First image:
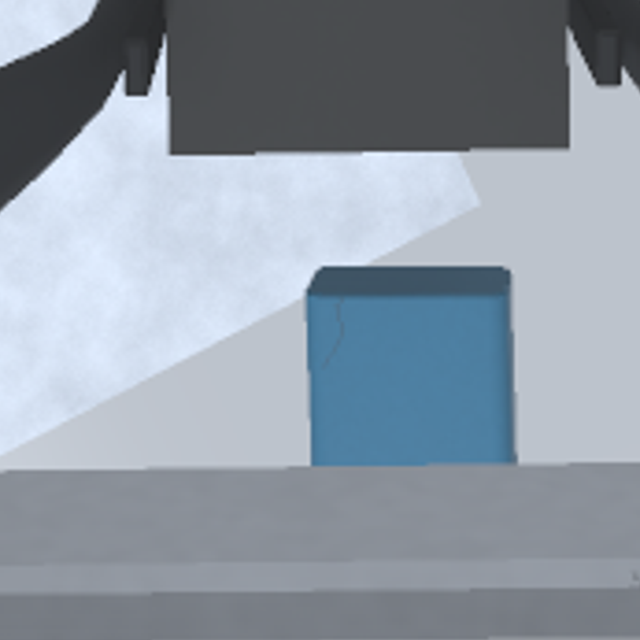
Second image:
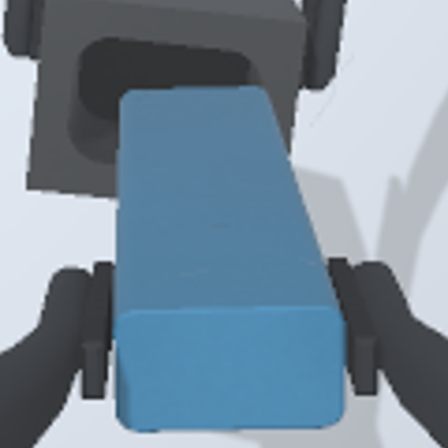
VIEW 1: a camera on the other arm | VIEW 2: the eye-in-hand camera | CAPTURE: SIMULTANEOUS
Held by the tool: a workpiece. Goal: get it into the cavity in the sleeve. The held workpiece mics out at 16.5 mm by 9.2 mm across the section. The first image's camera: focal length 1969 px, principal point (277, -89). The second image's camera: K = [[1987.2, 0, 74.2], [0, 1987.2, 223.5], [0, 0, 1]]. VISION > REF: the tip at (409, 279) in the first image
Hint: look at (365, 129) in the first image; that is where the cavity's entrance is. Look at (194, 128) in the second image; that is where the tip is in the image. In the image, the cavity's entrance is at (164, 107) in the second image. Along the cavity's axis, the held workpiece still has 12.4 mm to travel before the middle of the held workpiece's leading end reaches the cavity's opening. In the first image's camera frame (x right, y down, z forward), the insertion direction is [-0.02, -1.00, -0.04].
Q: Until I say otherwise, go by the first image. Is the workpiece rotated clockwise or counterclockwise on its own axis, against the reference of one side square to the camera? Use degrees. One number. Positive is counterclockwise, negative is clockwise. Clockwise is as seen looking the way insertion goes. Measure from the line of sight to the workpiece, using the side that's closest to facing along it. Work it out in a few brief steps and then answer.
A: Across its tip, its midline runs from (310, 278) to (509, 279)
Square to the camera, that would run from (309, 281) to (509, 277)
So it's rolled about 6° counterclockwise
Final answer: 6
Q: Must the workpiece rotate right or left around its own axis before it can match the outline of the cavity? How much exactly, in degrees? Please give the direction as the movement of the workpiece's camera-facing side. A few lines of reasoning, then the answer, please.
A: Across its tip, its midline runs from (310, 278) to (509, 279)
Matched to the cavity, that would run from (309, 282) to (509, 276)
So it's rolled about 8° left
Final answer: right, 8°
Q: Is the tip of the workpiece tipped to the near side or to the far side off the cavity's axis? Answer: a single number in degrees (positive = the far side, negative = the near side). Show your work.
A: Tip at (409, 279)
10 mm back along its center line: (413, 398)
If it were straight, that would be at (411, 399)
The difference has a component of 1.2 px to the far side
At about 3.49 px/mm, that's 1.2 / 3.49 = 0.3 mm
Its tail end leans asin(0.3 / 10) = 2° that way, so its tip points to the near side
Final answer: -2
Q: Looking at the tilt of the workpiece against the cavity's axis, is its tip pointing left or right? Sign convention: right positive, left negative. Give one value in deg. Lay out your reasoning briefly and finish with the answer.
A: Tip at (409, 279)
10 mm back along its center line: (413, 398)
If it were straight, that would be at (411, 399)
The difference has a component of 1.9 px right
At about 12.15 px/mm, that's 1.9 / 12.15 = 0.2 mm
Its tail end leans asin(0.2 / 10) = 1° that way, so its tip points left
Final answer: -1
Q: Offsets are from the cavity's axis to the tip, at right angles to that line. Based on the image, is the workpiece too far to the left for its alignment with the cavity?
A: No
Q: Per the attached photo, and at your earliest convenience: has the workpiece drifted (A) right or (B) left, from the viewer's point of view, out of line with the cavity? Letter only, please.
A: A
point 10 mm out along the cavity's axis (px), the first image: (368, 250)
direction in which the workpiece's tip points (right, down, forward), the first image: [-0.04, -1.00, -0.07]
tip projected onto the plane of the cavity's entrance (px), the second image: (193, 109)
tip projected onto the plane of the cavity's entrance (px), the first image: (406, 128)
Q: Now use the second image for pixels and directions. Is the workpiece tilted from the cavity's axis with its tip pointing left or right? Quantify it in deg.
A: left, 1°
